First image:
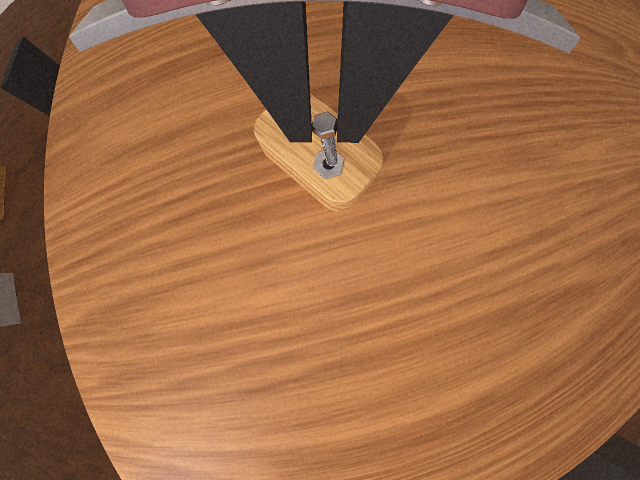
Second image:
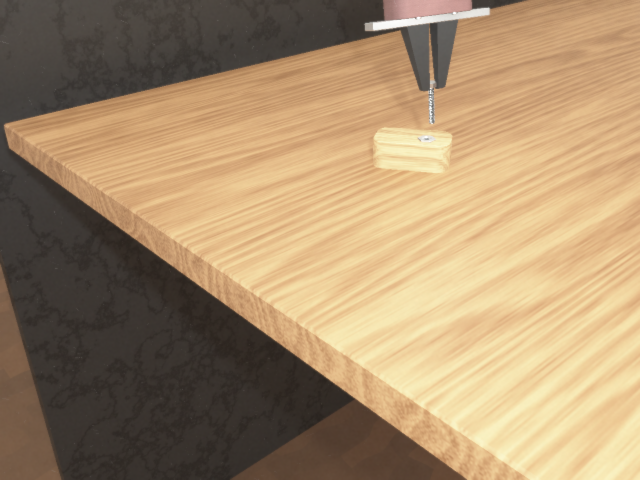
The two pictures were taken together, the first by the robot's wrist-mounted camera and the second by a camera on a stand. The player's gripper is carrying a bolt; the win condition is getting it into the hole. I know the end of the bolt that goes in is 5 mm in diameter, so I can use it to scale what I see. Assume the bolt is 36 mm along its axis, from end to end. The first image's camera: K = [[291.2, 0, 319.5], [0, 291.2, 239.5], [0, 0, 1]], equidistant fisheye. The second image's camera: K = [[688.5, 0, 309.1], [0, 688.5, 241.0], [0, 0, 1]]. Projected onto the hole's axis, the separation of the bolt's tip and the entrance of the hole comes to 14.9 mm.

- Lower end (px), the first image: (332, 161)
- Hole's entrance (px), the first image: (328, 162)
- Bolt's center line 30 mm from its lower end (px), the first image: (326, 130)
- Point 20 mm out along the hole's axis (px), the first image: (329, 147)
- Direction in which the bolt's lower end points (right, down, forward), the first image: [0.11, 0.09, 0.99]
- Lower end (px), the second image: (432, 123)
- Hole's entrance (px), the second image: (426, 138)
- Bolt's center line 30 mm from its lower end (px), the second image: (431, 89)
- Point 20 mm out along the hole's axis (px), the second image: (428, 116)
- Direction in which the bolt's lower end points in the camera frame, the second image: [0.12, 0.85, 0.51]
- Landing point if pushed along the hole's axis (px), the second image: (430, 139)
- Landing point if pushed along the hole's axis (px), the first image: (331, 171)

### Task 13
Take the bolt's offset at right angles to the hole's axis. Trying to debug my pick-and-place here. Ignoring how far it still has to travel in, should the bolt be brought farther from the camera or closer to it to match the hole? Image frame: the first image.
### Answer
Farther

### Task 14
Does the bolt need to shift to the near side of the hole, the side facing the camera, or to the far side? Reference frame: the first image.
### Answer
far

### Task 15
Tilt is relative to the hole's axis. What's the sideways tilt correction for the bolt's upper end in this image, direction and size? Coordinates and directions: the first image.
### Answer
Right, 6°

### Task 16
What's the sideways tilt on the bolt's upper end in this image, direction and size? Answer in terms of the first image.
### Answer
Left, 6°
